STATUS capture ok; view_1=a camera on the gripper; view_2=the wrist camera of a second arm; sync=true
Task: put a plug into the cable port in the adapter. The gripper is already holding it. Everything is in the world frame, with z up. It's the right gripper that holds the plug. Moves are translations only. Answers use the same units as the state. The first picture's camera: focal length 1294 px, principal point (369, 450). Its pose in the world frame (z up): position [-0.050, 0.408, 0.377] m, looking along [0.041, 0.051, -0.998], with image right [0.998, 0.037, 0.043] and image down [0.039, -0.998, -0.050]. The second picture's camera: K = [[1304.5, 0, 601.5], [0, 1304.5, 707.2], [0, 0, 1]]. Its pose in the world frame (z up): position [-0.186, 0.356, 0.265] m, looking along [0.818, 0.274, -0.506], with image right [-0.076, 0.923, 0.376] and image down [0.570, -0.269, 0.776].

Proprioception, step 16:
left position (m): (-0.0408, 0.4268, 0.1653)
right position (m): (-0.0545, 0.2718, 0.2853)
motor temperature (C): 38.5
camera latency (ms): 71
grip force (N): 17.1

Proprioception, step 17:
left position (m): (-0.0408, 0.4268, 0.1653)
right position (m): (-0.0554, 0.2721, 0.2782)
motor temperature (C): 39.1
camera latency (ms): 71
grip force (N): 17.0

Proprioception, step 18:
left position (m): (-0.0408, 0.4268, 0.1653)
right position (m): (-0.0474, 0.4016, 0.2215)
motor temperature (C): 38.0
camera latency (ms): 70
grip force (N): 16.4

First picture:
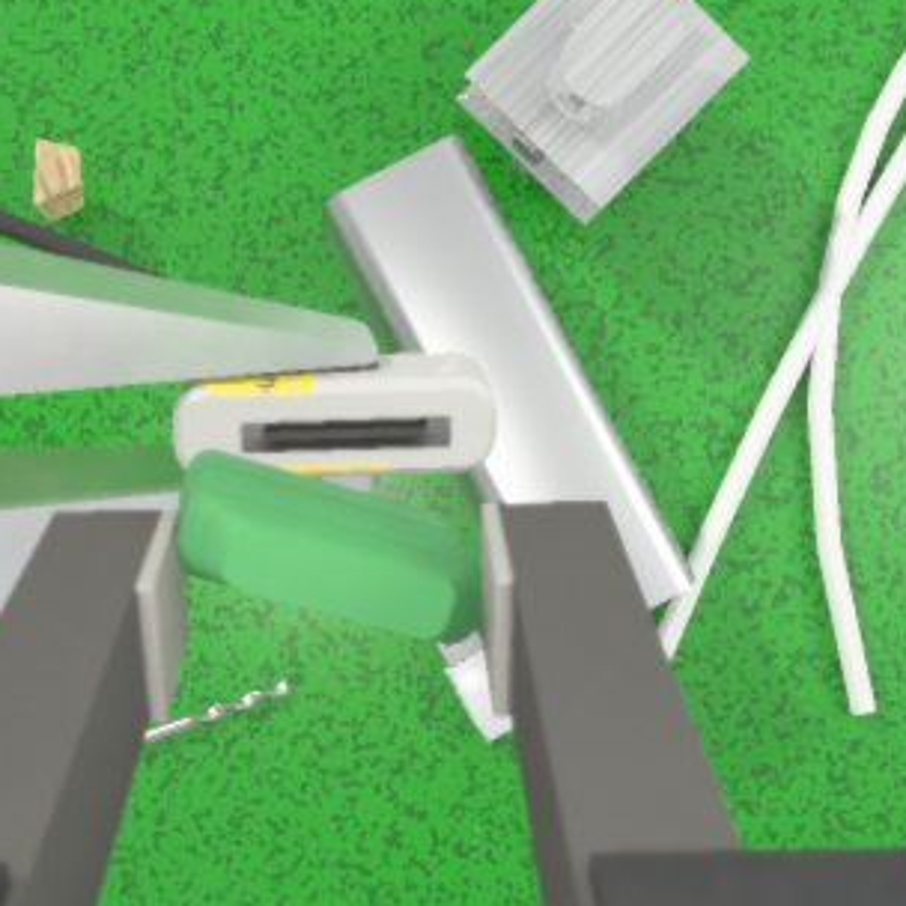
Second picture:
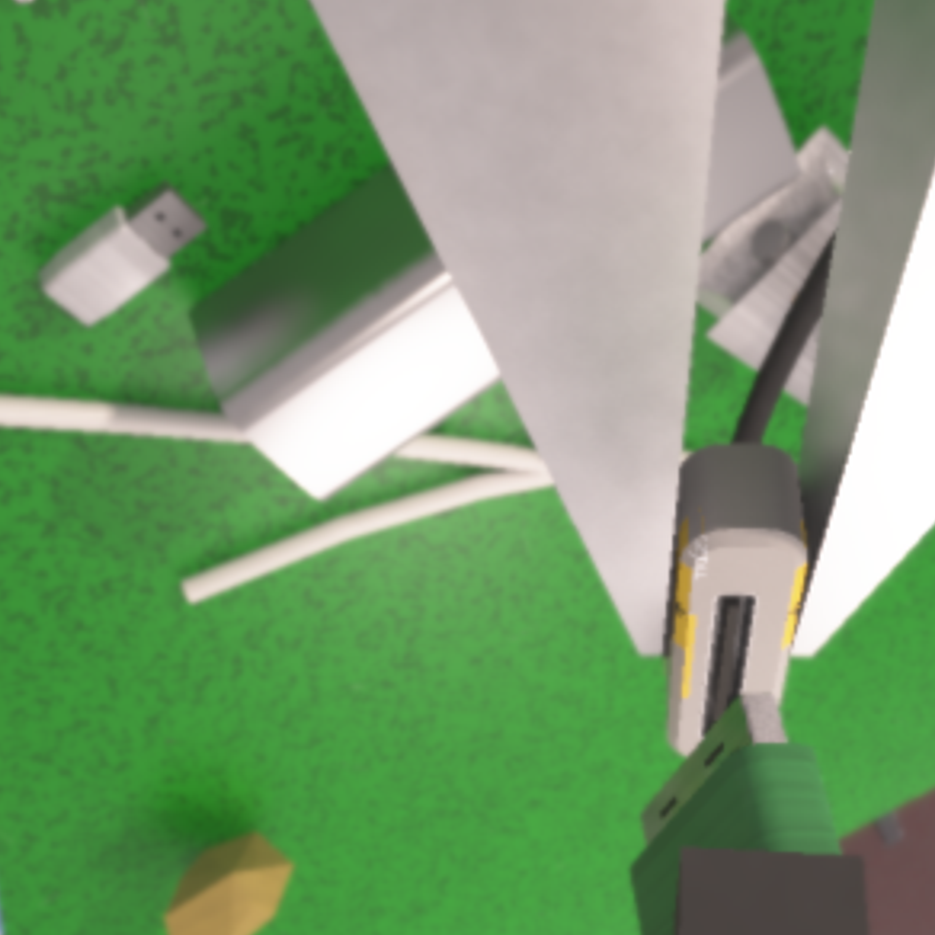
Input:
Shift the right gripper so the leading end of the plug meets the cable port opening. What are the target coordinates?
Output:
(-0.0424, 0.4125, 0.2074)

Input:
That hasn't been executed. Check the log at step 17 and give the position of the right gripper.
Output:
(-0.0554, 0.2721, 0.2782)

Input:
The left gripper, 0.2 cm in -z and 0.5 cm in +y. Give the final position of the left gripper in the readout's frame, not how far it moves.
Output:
(-0.0408, 0.4318, 0.1633)
